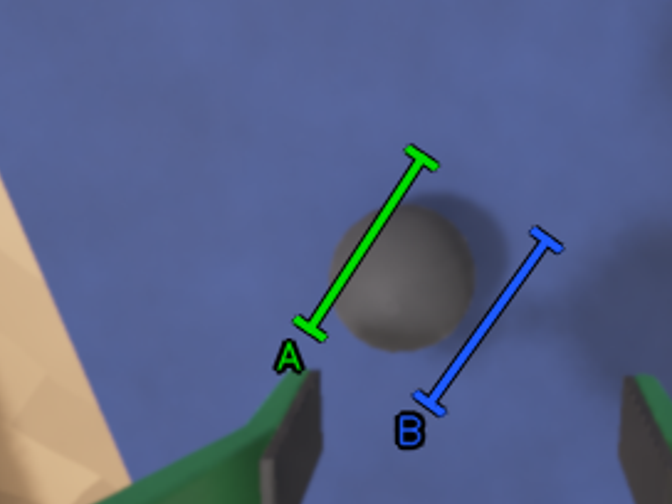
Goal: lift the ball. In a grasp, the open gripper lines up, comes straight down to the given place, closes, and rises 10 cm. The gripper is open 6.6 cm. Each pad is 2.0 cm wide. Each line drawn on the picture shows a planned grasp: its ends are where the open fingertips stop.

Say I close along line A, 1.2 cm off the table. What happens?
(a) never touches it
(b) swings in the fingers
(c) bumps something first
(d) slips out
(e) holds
e
